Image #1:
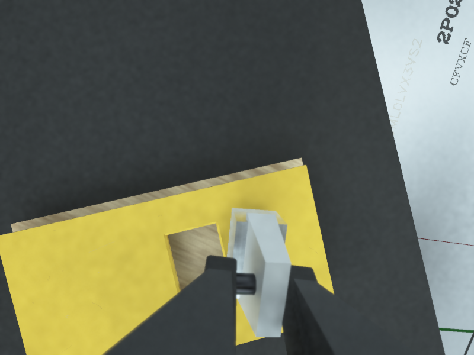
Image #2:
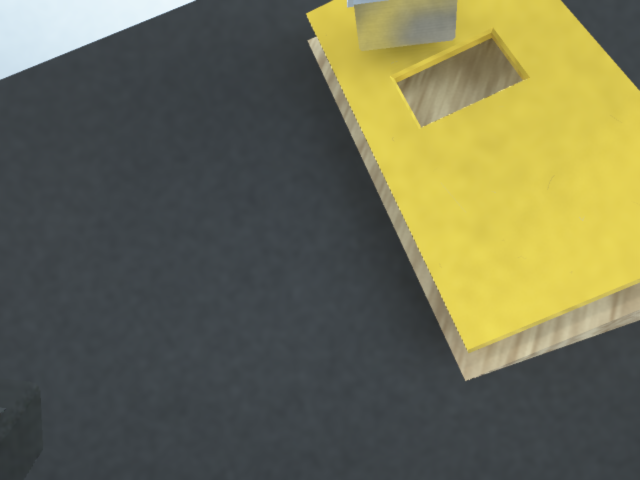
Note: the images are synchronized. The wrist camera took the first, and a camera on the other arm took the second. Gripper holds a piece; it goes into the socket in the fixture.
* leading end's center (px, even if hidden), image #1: [249, 241]
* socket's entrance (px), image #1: [199, 266]
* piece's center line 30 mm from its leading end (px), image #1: [270, 293]
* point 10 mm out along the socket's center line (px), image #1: [198, 277]
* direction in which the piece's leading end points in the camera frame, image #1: [-0.11, -0.17, 0.98]
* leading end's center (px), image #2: [404, 26]
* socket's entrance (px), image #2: [456, 76]
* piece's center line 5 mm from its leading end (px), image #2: [404, 10]
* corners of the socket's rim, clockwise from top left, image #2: [393, 76], [491, 30], [525, 77], [420, 125]
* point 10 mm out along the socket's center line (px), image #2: [452, 47]
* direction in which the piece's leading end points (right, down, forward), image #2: [0.15, 0.49, 0.86]
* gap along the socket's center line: 4.3 mm
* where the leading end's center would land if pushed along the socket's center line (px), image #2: [407, 38]
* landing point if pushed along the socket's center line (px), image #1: [248, 238]
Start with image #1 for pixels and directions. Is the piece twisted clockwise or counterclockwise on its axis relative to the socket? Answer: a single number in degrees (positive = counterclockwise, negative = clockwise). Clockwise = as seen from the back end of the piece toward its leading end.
-18.0
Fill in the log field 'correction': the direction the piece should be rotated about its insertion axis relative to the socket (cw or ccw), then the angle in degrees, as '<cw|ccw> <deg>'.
ccw 18.0
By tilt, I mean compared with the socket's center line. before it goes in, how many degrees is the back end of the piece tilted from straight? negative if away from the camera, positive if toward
-8.5°
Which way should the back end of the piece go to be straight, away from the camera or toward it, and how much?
Toward the camera, 8.5 degrees.
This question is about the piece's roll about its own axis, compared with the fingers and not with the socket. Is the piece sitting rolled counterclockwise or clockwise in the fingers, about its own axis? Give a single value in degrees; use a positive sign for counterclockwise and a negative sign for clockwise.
2.1
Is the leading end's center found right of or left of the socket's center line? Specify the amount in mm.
right, 18.2 mm
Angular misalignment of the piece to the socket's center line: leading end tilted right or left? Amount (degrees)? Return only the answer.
left, 1.0°
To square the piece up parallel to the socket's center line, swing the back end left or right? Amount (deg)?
left, 1.0°
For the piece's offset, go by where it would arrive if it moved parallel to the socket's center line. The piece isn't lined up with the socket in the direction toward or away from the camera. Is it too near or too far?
Too near
